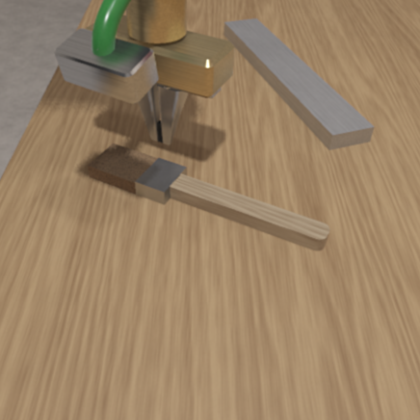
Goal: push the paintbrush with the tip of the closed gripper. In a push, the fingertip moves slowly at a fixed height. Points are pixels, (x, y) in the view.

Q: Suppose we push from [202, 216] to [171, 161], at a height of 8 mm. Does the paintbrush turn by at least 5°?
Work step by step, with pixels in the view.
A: In the view, it goes mostly up.
The center of mass is at [187, 190].
The push's line passes through the center of mass.
Pushing up, through the center of mass, slides it with almost no turn.
Answer: No.
